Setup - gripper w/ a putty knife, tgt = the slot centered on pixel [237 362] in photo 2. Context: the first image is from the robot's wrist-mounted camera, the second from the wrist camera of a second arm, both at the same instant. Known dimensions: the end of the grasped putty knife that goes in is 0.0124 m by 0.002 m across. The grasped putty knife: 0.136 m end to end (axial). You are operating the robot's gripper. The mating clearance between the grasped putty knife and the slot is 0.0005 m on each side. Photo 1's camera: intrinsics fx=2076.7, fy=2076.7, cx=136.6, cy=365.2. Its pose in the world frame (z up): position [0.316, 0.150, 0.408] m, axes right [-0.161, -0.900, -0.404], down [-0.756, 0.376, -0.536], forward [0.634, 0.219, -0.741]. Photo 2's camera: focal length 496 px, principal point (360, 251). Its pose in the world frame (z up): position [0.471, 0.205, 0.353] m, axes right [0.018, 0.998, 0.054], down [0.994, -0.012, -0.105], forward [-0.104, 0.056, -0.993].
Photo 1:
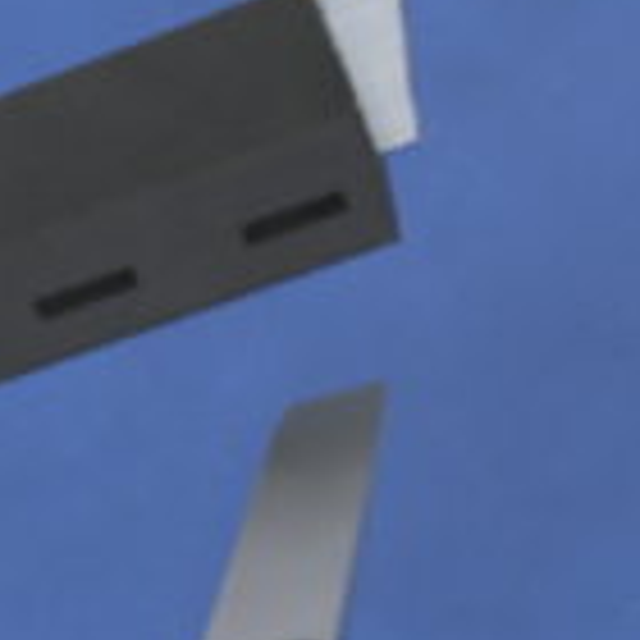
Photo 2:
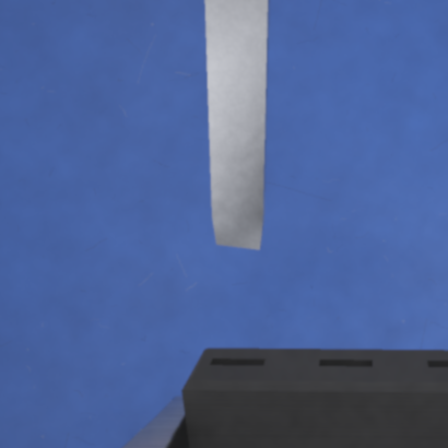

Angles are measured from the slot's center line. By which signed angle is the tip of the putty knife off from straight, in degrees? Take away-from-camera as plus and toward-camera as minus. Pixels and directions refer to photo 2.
+9°

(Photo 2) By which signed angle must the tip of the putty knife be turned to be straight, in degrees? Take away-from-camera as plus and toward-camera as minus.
-9°

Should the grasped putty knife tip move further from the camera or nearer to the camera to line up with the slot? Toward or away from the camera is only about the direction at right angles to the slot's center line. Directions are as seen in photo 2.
nearer

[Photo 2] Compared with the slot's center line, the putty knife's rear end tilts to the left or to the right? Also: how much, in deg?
right, 4°

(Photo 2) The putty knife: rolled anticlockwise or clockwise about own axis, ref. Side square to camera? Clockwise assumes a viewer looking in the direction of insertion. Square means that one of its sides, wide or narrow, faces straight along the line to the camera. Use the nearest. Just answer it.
clockwise
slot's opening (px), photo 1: (293, 218)
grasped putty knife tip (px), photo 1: (339, 395)
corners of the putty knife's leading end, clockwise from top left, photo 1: (291, 404), (385, 378), (388, 386), (293, 411)
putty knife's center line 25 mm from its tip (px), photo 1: (315, 486)
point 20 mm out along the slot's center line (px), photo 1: (299, 285)
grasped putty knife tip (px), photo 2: (238, 246)
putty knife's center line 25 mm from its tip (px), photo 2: (238, 150)
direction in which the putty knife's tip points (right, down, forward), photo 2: [-0.11, 0.87, 0.47]
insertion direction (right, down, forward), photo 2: [-0.01, 0.94, 0.35]
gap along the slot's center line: 26.7 mm
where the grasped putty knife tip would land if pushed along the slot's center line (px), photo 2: (246, 338)
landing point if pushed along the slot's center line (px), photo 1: (328, 297)

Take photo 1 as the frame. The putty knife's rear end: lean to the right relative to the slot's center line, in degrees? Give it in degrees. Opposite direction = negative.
-8

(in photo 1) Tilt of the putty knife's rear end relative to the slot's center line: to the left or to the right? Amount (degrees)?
left, 8°

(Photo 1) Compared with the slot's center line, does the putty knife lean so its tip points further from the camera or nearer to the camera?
further

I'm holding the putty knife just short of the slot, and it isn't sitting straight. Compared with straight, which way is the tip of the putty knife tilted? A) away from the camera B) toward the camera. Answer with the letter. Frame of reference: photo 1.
A

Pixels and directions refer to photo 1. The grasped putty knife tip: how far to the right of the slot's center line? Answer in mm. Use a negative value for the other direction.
3.2

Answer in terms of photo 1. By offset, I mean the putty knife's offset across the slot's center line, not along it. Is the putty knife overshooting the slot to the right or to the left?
right
